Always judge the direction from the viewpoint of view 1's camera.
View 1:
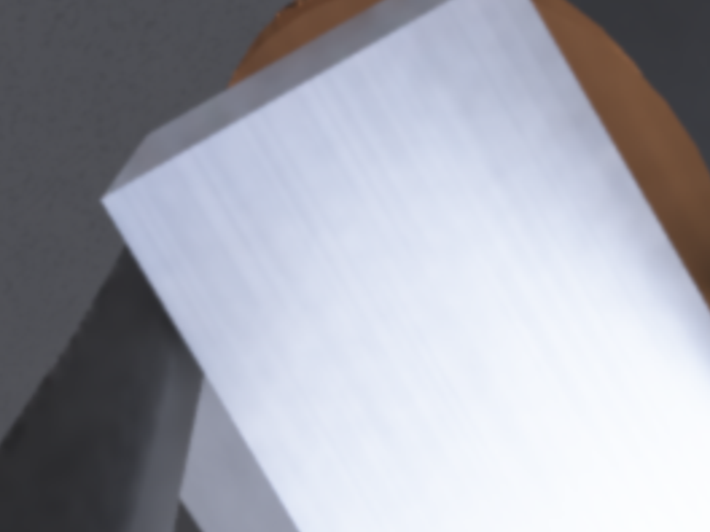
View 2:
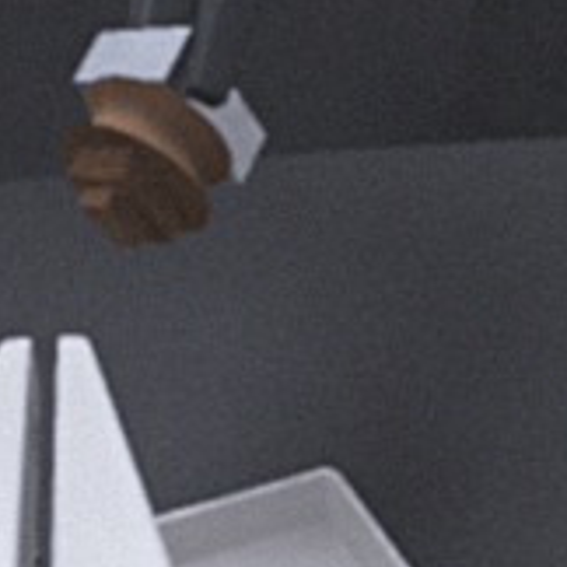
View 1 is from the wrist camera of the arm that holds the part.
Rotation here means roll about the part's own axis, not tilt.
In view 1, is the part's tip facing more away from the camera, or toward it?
away
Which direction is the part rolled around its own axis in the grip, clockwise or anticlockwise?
anticlockwise
